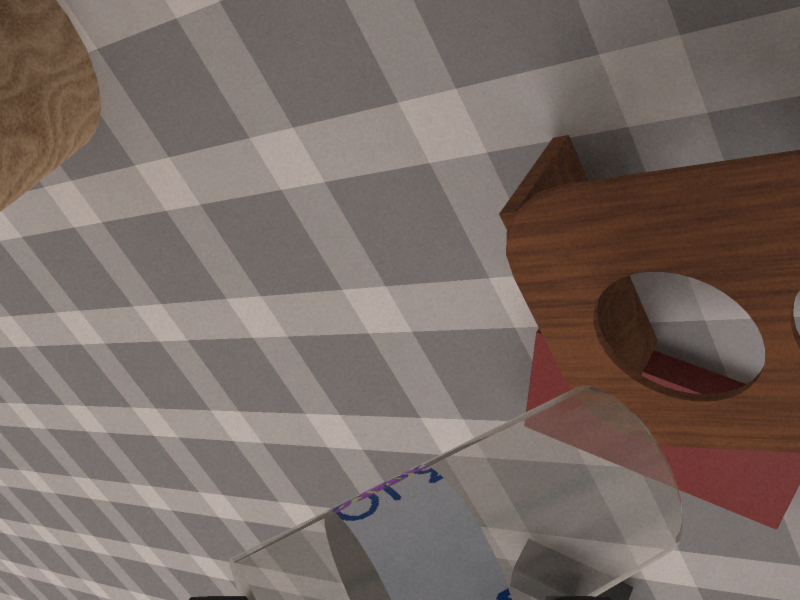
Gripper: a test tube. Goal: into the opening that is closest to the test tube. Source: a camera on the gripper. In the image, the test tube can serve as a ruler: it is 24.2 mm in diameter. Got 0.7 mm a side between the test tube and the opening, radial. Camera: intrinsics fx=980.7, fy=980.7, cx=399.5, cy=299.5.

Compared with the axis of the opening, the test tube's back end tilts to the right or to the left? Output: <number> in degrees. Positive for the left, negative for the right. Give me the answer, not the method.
+32

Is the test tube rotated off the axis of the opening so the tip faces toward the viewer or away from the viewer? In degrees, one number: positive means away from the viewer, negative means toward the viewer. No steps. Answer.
-4
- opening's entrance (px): [675, 339]
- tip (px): [625, 466]
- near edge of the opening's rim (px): [702, 281]
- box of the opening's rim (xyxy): [593, 271, 764, 401]
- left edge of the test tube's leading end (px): [576, 404]
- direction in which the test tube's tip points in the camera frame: [0.87, -0.37, 0.33]
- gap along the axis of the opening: 24.7 mm
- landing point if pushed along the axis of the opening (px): [681, 342]
